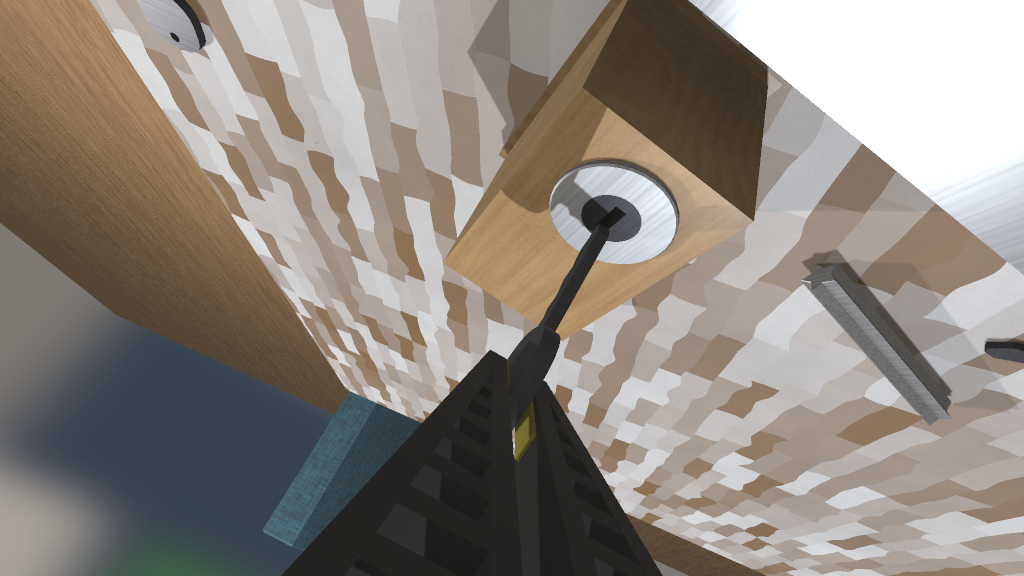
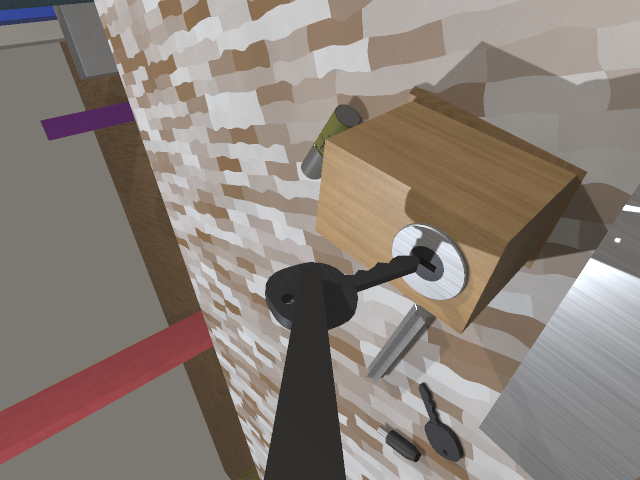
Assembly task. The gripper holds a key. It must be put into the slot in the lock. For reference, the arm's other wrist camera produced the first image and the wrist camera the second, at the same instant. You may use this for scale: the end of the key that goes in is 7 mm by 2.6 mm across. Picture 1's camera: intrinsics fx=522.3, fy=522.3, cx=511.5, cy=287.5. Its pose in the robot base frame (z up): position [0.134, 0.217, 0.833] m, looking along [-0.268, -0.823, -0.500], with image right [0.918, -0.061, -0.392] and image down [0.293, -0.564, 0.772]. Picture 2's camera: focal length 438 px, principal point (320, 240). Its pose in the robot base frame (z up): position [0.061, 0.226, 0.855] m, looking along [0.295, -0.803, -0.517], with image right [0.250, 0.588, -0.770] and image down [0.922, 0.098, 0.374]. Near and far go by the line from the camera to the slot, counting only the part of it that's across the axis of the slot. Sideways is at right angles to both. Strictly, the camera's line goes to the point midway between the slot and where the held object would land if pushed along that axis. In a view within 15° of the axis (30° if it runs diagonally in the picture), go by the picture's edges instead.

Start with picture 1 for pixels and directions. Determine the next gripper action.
Tilt the key's rear end 9 deg to the right and 15 deg nearer to the camera, pivoting on its leading end. Roll it 6 deg clockwise, as seen from its rear end. Shift the key 1 mm to the right and 3 mm nearer to the camera. Then slide it straight in.
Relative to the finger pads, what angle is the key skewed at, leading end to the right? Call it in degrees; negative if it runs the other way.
3
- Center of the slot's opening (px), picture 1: (610, 219)
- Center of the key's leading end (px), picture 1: (602, 228)
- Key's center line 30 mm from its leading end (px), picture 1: (536, 344)
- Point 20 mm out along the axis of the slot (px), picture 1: (586, 287)
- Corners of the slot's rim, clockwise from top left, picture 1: (595, 224), (616, 206), (626, 214), (605, 231)
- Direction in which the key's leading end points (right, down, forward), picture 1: [0.49, -0.80, 0.34]
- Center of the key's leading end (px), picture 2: (417, 260)
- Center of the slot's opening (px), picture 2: (426, 263)
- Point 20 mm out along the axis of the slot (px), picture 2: (388, 295)
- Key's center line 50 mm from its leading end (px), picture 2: (277, 306)
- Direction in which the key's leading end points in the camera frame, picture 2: [0.87, -0.24, 0.44]
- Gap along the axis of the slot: 1 mm
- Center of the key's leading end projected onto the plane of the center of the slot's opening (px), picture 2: (418, 259)
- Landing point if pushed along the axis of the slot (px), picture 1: (603, 227)
